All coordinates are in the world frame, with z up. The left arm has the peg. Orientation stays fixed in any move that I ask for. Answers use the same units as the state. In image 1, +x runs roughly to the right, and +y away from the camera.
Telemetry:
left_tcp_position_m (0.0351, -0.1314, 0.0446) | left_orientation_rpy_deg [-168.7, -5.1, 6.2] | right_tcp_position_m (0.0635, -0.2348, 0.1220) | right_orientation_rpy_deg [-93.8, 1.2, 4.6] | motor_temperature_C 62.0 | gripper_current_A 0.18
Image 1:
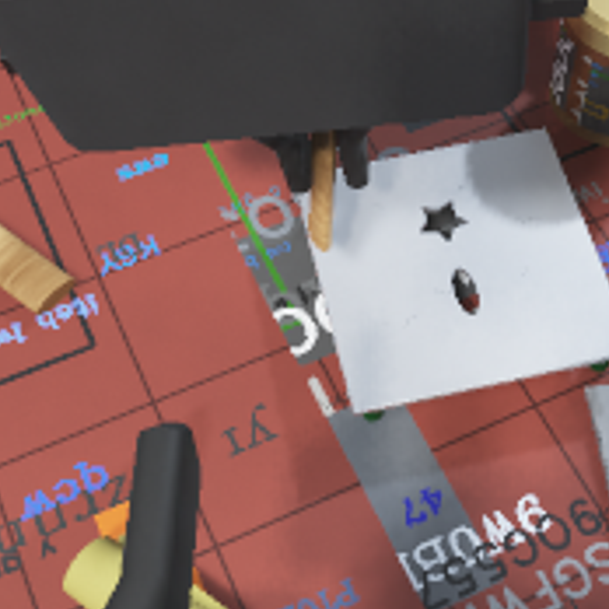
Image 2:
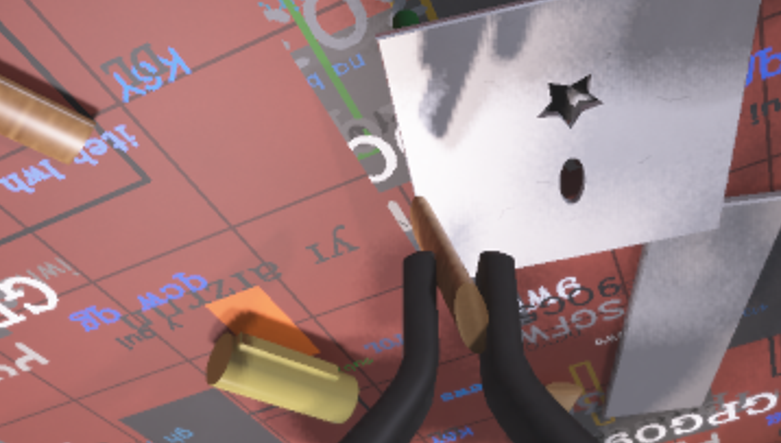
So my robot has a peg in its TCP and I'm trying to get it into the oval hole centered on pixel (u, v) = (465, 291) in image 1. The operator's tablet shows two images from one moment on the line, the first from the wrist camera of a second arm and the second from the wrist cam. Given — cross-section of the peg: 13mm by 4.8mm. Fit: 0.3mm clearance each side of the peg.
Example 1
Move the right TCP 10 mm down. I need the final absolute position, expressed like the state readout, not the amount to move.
(0.0635, -0.2348, 0.1120)
